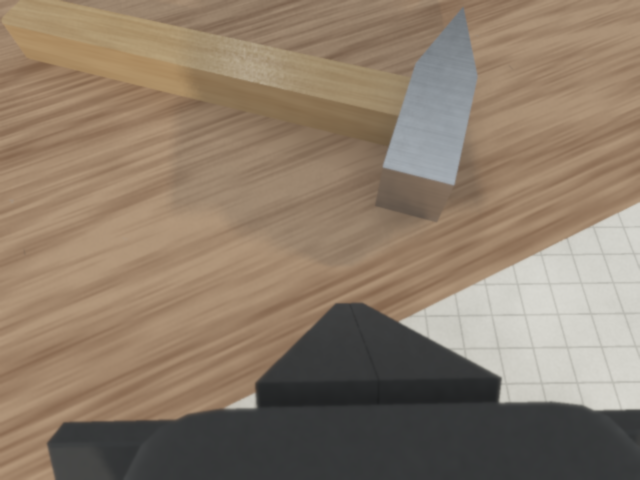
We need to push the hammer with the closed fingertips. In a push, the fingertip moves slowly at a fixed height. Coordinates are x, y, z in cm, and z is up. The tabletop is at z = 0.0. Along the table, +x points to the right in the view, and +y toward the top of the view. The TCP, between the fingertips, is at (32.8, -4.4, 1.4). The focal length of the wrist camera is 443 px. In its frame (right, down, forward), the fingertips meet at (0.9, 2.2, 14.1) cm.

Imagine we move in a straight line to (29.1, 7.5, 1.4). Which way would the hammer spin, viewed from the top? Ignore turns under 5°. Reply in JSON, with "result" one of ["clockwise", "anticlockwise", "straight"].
{"result": "clockwise"}

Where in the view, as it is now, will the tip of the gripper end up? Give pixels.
(257, 53)

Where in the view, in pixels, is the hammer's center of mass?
(403, 113)

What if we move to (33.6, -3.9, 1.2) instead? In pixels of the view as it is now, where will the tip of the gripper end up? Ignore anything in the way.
(372, 295)

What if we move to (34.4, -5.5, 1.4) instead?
(404, 343)
